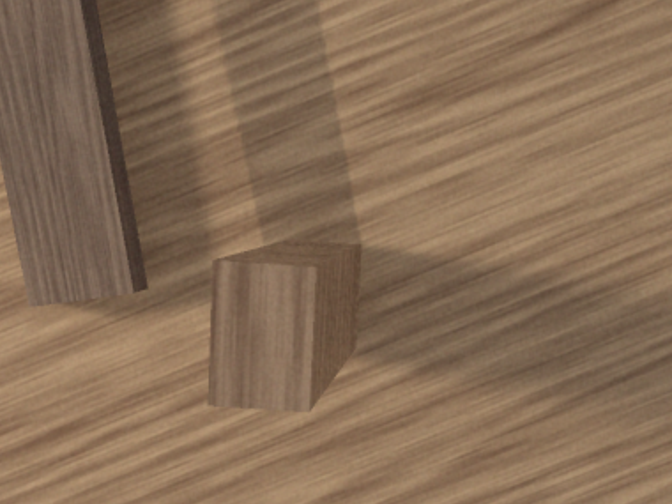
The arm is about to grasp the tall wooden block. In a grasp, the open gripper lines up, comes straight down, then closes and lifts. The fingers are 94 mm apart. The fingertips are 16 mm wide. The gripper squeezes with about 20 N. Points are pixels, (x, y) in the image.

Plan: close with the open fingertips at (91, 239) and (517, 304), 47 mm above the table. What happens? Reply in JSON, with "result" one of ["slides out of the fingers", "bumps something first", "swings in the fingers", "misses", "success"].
{"result": "success"}
